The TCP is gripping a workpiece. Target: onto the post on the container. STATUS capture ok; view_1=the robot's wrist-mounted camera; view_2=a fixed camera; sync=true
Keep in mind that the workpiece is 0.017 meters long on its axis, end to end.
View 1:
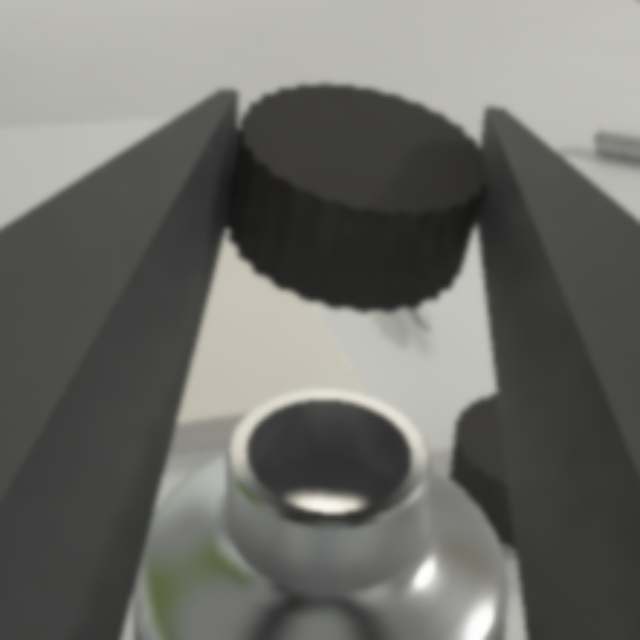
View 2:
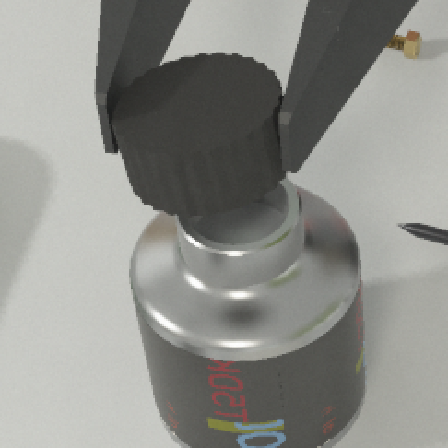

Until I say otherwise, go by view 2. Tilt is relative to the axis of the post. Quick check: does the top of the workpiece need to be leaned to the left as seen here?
No.
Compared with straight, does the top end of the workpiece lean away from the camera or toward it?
away
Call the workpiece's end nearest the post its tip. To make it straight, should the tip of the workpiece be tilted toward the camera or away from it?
The tip should be tilted 9° away from the camera.
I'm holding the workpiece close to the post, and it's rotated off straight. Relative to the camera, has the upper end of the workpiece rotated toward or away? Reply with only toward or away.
away
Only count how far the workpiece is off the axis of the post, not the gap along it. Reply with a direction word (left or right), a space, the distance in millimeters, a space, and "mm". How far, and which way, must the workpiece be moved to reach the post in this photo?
right 5 mm
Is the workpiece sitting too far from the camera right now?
No
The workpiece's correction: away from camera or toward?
Away from the camera.
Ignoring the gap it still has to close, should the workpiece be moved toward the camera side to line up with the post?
No
